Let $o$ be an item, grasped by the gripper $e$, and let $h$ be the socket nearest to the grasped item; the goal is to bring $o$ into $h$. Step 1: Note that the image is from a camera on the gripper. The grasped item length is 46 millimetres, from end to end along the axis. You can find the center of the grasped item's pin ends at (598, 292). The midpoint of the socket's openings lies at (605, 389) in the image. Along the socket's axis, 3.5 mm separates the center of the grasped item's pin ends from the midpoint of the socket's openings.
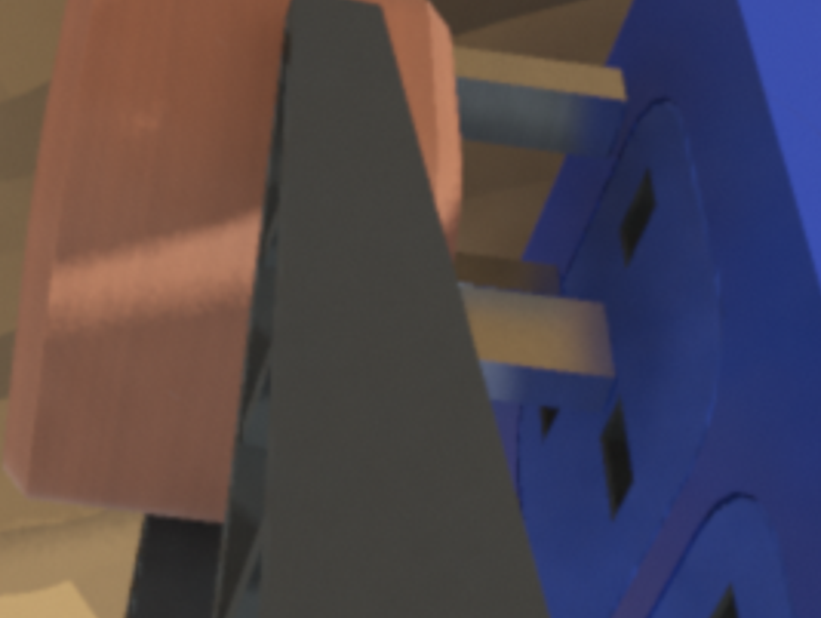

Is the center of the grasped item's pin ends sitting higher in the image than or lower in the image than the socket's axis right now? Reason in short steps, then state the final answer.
Tip at (598, 292), socket at (605, 389)
Gap along the axis ≈ 3.5 mm
Pushed straight in, it lands at (639, 300)
Its miss has a component of 93.9 px up in the image
Scale that way ≈ 12.21 px/mm
Offset = 93.9 / 12.21 = 7.7 mm
So: Higher

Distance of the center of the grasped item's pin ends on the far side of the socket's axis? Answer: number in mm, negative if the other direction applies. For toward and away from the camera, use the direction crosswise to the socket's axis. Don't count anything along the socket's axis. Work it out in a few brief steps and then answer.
Tip at (598, 292), socket at (605, 389)
Gap along the axis ≈ 3.5 mm
Pushed straight in, it lands at (639, 300)
Its miss has a component of 17.4 px toward the camera
Scale that way ≈ 3.89 px/mm
Offset = 17.4 / 3.89 = 4.5 mm
So: -4.5

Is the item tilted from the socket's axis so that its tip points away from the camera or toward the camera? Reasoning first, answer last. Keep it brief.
If it were straight, the item would be seen about 73° from end-on
It's seen about 76° from end-on
Its back end leans 76 - 73 = 3° away from the camera, so its tip points toward the camera
So: Toward

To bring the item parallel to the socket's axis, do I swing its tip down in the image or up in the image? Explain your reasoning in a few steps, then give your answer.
Tip at (598, 292)
30 mm back along its center line: (234, 244)
If it were straight, that would be at (240, 219)
The difference has a component of 24.5 px down in the image
At about 12.56 px/mm, that's 24.5 / 12.56 = 2.0 mm
Its back end leans asin(2.0 / 30) = 4° that way, so its tip points up in the image
So: Down

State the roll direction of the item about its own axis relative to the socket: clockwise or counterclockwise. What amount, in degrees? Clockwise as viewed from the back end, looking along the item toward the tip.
0 degrees
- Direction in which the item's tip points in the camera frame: [0.99, 0.14, 0.07]
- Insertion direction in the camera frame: [0.97, 0.21, 0.12]
